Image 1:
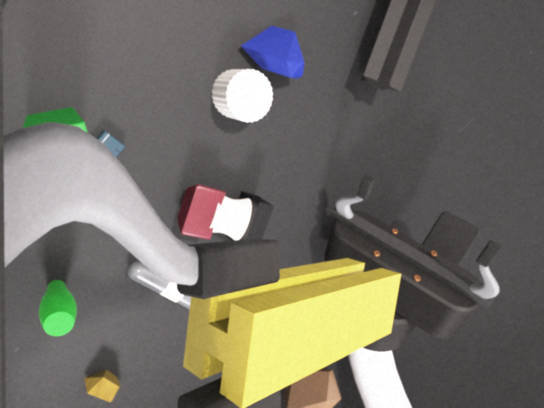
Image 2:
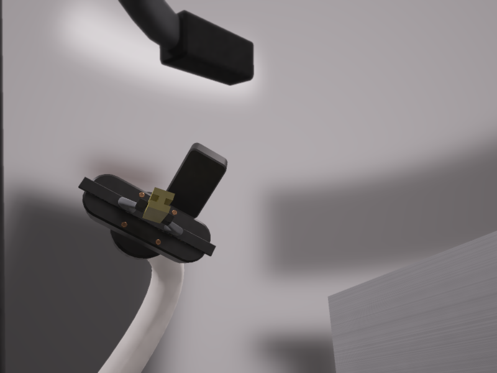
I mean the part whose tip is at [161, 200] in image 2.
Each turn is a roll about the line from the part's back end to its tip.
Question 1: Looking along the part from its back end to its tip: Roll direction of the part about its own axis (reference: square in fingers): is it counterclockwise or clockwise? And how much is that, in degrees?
Clockwise, 10°
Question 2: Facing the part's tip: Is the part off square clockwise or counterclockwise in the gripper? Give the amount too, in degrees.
Counterclockwise, 10°
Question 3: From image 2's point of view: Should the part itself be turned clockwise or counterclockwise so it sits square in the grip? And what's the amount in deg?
Clockwise, 10°
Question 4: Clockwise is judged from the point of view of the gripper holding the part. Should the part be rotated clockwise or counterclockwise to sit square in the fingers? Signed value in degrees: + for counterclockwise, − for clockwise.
+10
